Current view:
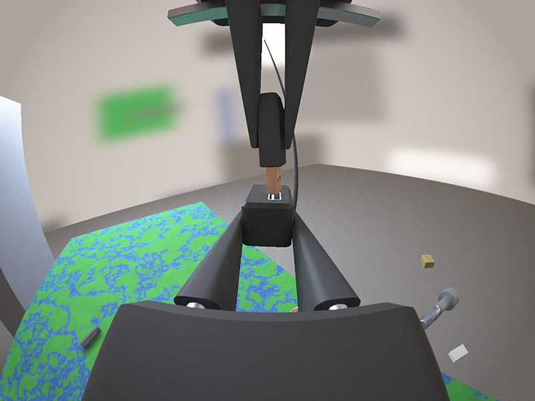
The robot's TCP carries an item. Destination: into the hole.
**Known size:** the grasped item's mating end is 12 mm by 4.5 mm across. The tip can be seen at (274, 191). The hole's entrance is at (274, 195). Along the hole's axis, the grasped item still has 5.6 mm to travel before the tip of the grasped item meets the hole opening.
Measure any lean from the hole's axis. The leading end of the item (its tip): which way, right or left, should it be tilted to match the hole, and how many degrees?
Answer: Left, 3°

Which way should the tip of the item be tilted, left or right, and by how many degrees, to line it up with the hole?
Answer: Left, 3 degrees

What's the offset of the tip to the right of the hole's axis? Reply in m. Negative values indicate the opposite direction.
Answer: -0.0001

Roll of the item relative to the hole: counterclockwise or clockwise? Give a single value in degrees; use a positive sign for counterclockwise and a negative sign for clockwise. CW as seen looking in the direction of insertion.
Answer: -11

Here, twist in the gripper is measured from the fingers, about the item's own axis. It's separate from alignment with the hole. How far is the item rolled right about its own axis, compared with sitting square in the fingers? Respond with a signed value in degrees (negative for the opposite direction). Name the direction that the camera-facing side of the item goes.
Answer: -11

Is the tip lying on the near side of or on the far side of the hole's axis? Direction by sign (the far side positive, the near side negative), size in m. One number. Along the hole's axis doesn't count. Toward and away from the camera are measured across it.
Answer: -0.0112

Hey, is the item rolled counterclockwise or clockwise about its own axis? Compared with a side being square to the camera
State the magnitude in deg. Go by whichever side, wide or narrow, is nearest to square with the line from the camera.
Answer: Clockwise, 12°
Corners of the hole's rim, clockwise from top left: (270, 192), (279, 192), (279, 199), (269, 199)
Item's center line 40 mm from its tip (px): (271, 103)
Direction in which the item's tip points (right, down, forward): [0.04, 0.97, 0.26]
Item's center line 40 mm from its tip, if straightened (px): (276, 102)
